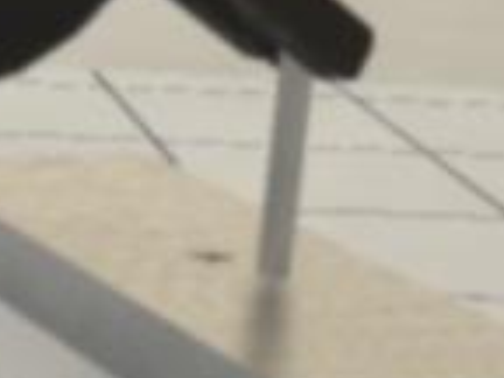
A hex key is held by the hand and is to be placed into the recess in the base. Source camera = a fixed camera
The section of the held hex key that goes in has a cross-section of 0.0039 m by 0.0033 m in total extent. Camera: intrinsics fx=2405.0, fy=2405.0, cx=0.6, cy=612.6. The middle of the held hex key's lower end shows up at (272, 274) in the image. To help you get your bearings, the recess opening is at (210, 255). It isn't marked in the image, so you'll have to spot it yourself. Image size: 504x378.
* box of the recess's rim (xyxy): [190, 250, 230, 260]
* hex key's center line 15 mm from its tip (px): (290, 120)
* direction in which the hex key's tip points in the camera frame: [-0.07, 0.92, 0.38]
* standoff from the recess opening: 0.7 mm
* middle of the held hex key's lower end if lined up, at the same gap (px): (211, 248)
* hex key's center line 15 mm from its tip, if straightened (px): (290, 120)
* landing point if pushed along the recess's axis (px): (271, 281)
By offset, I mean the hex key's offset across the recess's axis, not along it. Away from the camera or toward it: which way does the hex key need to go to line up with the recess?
away
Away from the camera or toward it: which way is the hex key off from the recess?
toward
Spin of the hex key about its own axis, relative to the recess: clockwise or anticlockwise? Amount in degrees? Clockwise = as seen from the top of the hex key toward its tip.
Unclear from this view: probably between 33° clockwise and 8° anticlockwise. I'd look again from closer, or from another side.
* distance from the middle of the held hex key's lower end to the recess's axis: 10.3 mm
